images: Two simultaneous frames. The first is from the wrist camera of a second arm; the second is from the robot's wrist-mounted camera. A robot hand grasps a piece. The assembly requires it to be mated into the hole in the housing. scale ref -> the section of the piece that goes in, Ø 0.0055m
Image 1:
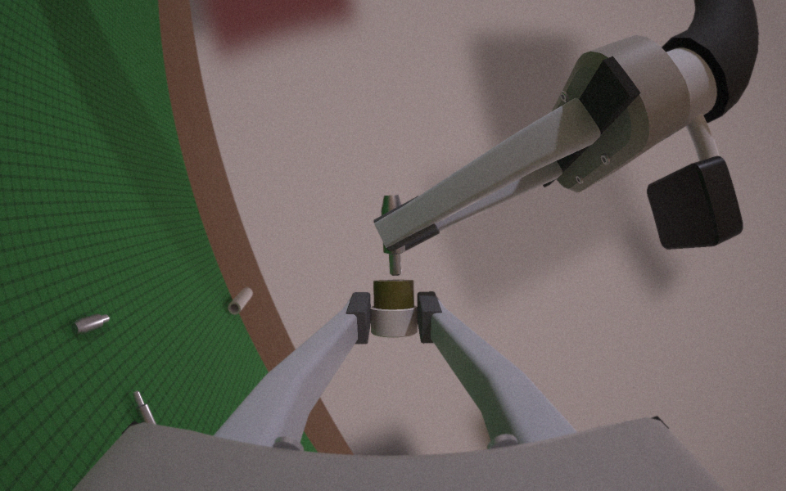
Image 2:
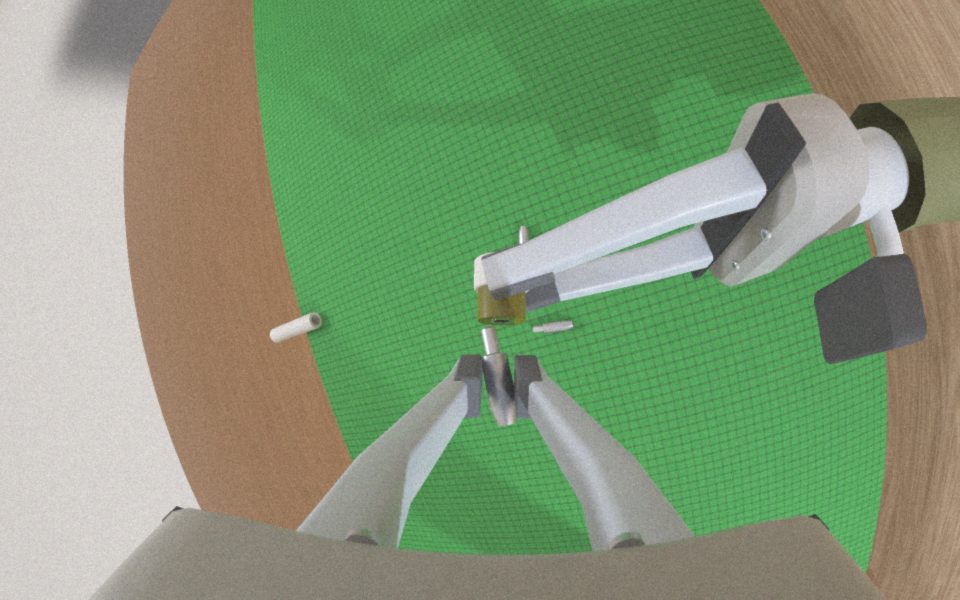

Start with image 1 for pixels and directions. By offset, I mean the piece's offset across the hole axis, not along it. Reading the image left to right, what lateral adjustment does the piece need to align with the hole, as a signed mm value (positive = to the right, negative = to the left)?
-1 mm

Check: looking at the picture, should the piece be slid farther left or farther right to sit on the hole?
Farther left

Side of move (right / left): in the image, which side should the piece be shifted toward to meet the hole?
Left

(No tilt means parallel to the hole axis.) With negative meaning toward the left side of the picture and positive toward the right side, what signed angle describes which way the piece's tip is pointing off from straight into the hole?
+3°

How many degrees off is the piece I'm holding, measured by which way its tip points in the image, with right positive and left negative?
3°

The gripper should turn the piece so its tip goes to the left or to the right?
So the tip goes to the left.

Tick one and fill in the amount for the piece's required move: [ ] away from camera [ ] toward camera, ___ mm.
Toward camera, 5 mm

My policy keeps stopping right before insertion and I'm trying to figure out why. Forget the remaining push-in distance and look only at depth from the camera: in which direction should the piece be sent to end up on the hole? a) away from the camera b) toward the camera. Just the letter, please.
b

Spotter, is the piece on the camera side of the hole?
No

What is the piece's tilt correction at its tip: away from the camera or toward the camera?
The tip needs 12° toward the camera.
